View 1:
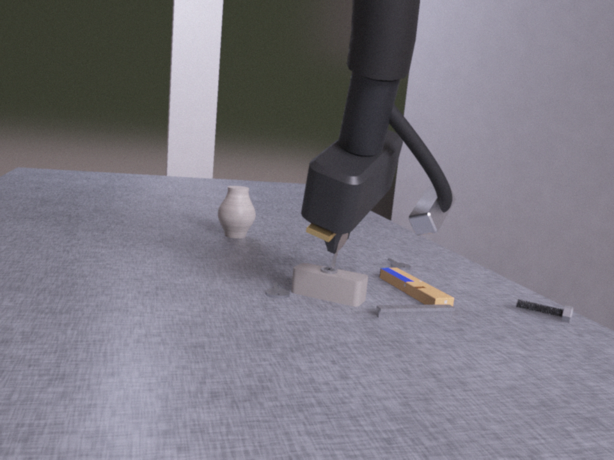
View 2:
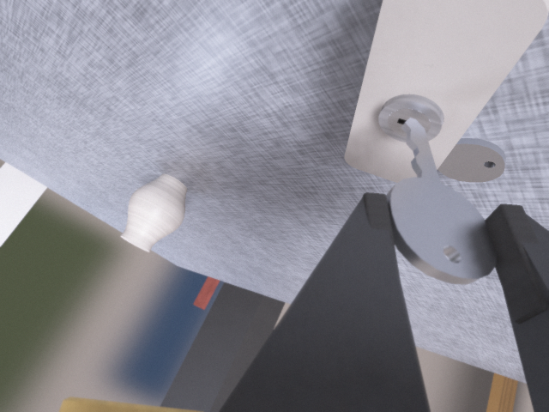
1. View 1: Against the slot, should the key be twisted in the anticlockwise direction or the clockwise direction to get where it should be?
anticlockwise
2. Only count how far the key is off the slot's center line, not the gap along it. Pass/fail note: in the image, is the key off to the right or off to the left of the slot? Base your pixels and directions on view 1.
Off to the right
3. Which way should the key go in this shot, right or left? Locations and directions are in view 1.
It should go left.
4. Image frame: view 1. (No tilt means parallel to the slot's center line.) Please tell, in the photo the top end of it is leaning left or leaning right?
right
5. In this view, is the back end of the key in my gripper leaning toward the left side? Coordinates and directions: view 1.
No
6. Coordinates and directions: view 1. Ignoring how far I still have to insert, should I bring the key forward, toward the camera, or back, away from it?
I should bring it back.
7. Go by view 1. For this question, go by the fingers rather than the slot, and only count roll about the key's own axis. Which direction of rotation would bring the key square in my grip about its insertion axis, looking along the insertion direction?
Counterclockwise
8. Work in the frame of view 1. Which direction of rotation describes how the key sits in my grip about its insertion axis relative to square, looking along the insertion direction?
Clockwise
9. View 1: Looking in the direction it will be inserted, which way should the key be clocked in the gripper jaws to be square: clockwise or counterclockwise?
Counterclockwise
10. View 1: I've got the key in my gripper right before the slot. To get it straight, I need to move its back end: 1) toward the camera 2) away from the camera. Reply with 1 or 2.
2
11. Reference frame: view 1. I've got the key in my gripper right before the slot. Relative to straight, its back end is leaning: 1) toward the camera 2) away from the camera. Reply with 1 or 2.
1
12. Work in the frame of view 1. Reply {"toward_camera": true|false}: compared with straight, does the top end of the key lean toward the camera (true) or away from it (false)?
{"toward_camera": true}
